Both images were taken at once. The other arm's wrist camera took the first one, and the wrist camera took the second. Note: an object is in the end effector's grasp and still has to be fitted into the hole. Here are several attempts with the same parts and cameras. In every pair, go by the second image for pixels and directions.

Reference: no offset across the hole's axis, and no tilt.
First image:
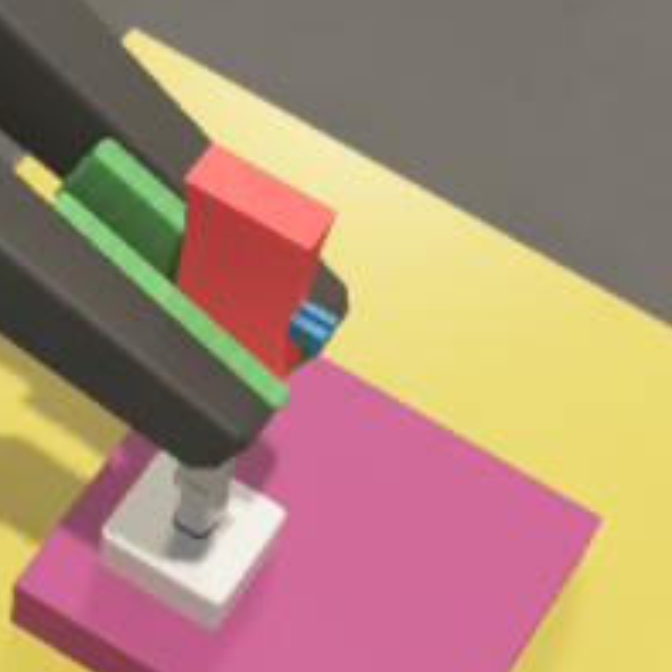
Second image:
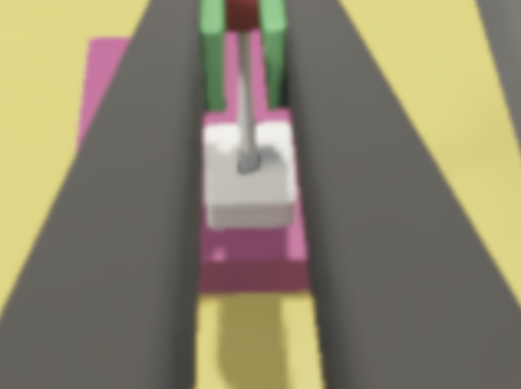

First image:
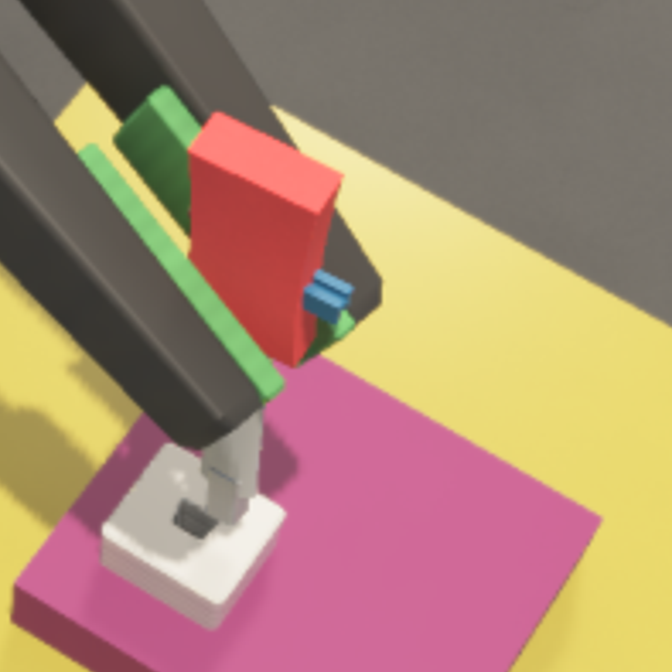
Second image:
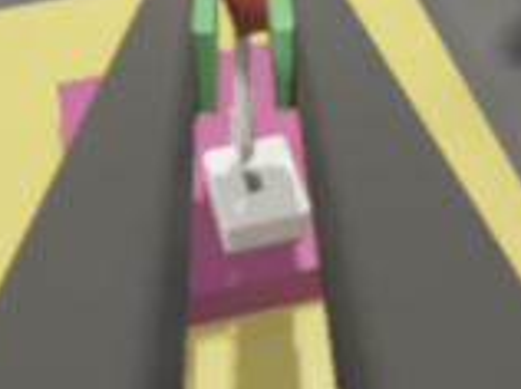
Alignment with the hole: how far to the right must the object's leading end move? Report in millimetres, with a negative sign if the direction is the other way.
1.4
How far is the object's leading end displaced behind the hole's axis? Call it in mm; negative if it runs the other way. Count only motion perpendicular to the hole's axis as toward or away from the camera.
2.4
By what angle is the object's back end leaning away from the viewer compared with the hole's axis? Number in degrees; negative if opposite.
-3.1
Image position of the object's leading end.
(244, 152)
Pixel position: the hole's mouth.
(254, 179)

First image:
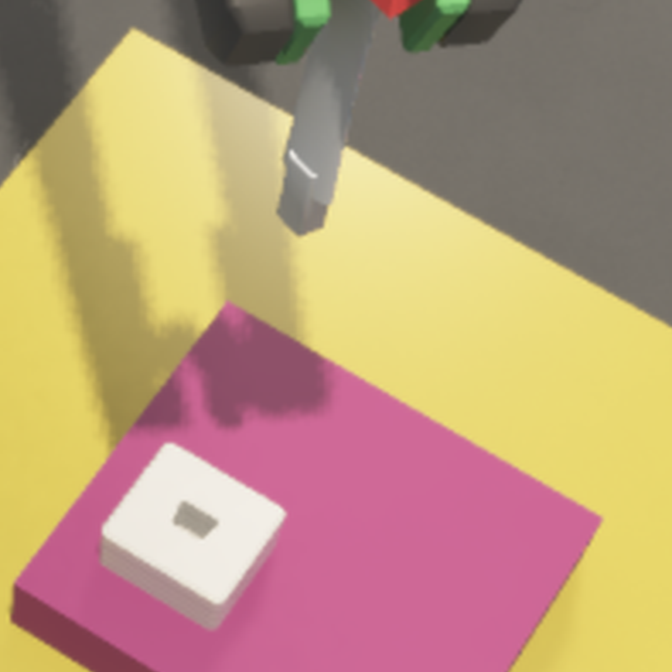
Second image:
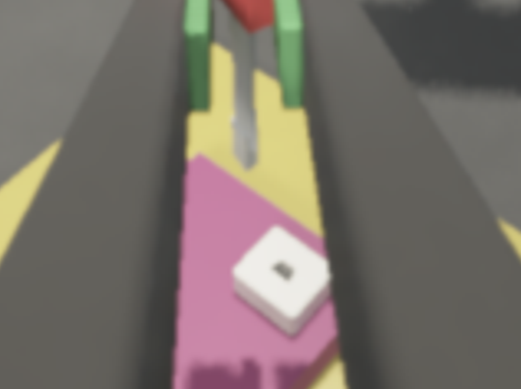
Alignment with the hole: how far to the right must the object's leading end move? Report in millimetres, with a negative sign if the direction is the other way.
6.0
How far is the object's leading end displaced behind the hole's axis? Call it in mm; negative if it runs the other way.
-6.7
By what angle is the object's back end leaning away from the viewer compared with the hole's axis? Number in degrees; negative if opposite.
0.0
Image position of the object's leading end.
(246, 159)
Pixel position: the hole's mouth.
(284, 269)
